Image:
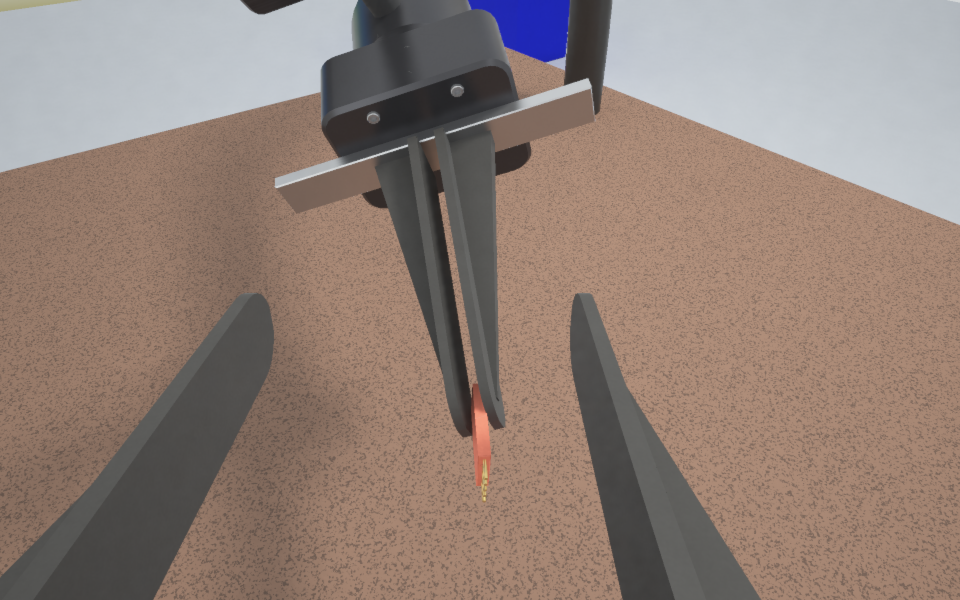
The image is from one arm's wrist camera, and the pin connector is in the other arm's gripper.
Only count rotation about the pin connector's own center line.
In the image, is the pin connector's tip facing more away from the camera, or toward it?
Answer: Toward

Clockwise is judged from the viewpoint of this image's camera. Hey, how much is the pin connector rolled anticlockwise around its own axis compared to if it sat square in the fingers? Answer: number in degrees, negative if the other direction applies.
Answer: -19

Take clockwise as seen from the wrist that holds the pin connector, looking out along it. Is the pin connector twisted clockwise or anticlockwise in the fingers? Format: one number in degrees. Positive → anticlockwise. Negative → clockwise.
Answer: 19

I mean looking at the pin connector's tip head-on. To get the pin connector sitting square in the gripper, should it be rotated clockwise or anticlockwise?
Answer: Anticlockwise

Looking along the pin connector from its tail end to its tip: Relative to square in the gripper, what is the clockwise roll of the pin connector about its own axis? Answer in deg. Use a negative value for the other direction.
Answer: -19
